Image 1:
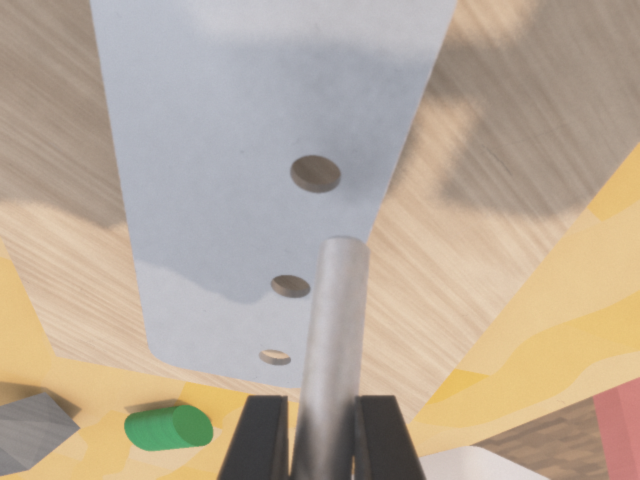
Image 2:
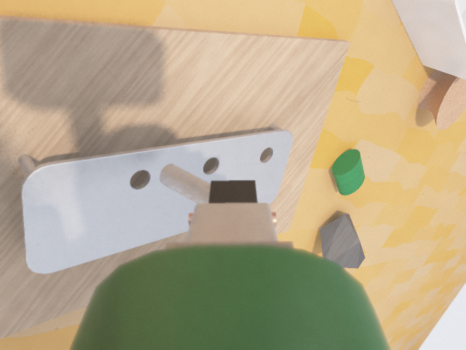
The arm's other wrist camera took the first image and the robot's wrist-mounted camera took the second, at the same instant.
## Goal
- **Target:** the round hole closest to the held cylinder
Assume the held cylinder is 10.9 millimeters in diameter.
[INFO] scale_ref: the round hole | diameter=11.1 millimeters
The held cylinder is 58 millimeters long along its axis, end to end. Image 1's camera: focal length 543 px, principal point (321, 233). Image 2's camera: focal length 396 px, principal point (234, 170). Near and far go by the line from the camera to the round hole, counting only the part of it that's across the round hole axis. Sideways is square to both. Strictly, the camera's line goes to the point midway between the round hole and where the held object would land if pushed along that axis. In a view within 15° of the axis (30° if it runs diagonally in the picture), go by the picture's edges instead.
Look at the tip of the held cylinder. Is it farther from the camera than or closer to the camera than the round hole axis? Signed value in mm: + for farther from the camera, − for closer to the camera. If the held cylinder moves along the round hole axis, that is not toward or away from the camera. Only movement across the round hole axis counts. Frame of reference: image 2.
-2
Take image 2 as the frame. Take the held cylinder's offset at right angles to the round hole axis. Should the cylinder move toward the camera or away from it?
away
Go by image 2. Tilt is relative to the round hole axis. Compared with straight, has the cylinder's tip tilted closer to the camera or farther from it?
Closer to the camera.
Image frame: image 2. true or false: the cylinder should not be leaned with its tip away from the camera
false
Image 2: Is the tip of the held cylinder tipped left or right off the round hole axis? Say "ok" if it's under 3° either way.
left
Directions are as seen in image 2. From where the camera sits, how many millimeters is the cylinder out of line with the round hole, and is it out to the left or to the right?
11 mm, to the right
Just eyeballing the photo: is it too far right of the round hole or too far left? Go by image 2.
It's too far right.
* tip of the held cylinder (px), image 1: (345, 243)
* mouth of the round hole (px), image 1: (315, 174)
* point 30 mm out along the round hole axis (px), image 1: (293, 290)
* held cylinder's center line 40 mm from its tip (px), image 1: (323, 446)
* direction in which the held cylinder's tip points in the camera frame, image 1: [0.11, -0.90, 0.43]
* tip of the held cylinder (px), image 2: (166, 173)
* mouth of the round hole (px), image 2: (140, 179)
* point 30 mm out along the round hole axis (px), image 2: (171, 213)
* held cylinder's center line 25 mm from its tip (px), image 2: (205, 194)
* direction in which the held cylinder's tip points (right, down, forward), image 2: [-0.79, -0.38, 0.48]
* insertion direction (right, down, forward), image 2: [-0.61, -0.48, 0.63]
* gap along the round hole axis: 11 mm
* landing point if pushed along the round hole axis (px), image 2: (154, 161)
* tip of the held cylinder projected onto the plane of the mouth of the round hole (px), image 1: (350, 204)
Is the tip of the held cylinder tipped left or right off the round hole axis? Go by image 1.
left
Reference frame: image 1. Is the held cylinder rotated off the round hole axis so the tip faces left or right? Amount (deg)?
left, 2°
